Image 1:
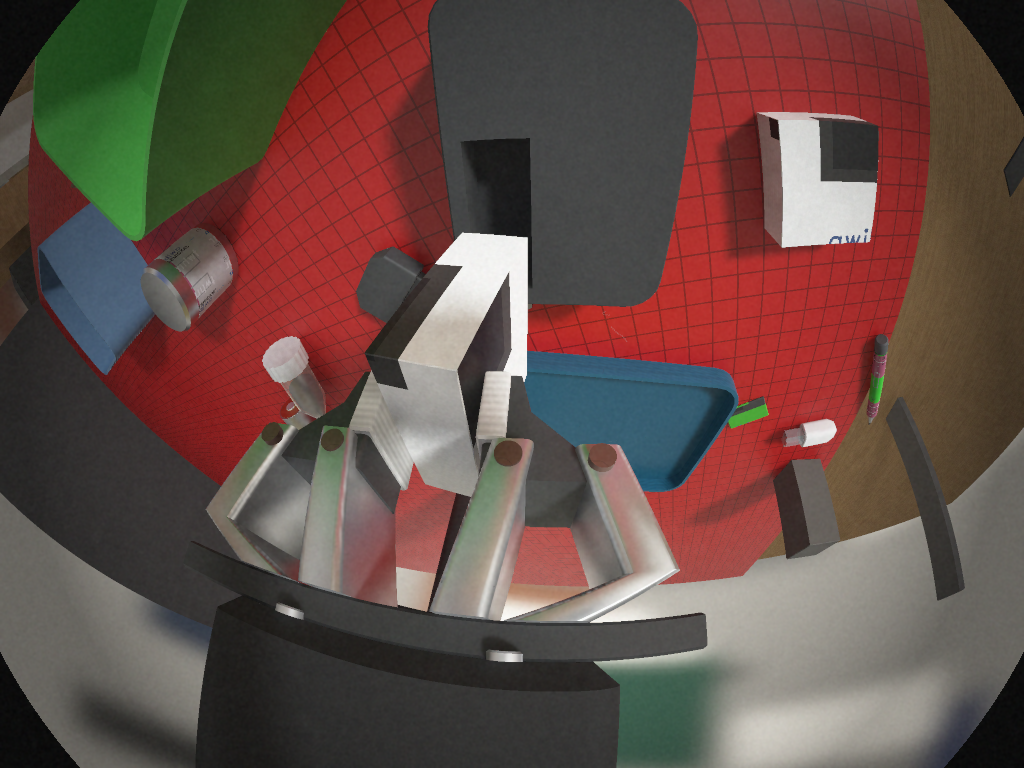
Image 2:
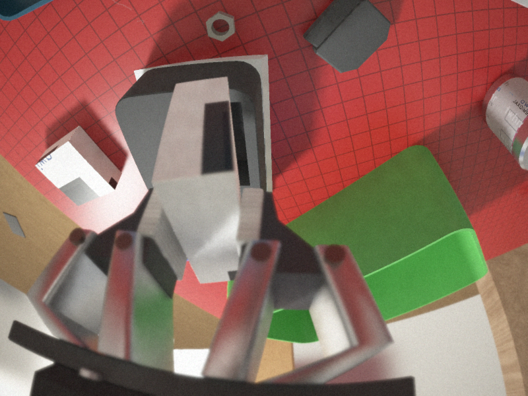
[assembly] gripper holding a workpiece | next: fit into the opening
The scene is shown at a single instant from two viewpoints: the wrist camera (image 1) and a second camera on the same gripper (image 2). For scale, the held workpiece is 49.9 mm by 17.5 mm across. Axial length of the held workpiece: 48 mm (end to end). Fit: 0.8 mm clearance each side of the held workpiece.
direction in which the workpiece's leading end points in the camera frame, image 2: [-0.13, -0.74, 0.66]
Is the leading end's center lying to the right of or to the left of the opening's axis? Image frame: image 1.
right
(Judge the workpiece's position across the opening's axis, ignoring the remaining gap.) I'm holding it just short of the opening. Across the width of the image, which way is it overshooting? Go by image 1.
To the right.
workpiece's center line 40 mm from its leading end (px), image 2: (211, 221)
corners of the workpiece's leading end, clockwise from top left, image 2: (176, 83), (227, 76), (239, 180), (200, 185)
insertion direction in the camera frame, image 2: [0.06, -0.75, 0.66]
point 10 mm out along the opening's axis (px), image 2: (223, 162)
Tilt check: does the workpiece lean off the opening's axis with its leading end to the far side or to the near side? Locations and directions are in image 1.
near side
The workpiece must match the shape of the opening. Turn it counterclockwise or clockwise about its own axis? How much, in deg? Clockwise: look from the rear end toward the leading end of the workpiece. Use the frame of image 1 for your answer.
counterclockwise, 1°
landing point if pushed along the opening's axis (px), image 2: (220, 112)
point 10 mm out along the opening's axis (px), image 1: (496, 233)
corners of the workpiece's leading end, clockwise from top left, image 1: (462, 232), (527, 237), (527, 373), (478, 364)
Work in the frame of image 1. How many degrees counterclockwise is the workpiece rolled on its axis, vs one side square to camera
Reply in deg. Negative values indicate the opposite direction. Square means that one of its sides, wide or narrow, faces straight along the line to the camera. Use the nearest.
23
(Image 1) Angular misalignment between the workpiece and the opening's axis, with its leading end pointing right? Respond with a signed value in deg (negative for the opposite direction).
11
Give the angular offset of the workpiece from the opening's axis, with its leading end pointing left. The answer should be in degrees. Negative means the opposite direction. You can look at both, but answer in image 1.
-11
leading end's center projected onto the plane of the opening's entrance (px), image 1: (504, 276)
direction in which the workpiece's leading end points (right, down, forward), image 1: [0.26, -0.73, 0.63]
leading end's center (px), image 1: (498, 310)
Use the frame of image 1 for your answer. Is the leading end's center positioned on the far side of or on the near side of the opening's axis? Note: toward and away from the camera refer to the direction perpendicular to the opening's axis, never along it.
far side
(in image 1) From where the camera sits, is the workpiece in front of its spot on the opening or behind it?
behind
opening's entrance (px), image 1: (500, 219)
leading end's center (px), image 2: (211, 138)
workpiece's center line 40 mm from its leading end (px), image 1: (448, 416)
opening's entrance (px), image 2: (226, 148)
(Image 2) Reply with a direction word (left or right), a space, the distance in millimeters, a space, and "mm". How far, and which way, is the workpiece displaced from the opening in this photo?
left 7.7 mm
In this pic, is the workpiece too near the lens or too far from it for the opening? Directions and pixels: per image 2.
Too near
